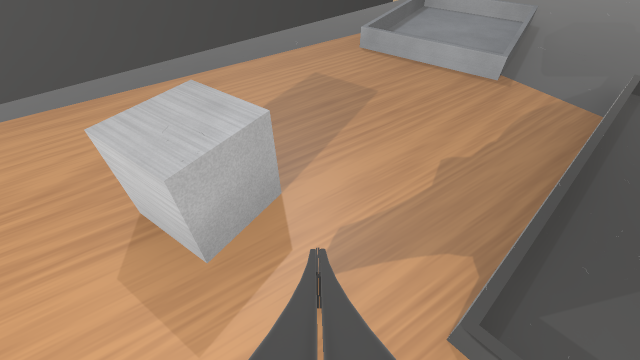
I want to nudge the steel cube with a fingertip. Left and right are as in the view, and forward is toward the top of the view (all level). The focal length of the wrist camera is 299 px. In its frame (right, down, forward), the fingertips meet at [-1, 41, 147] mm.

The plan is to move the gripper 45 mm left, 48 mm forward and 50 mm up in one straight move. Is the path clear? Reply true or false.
false

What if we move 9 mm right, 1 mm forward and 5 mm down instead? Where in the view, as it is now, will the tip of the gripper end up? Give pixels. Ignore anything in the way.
[336, 265]

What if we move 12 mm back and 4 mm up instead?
[317, 281]
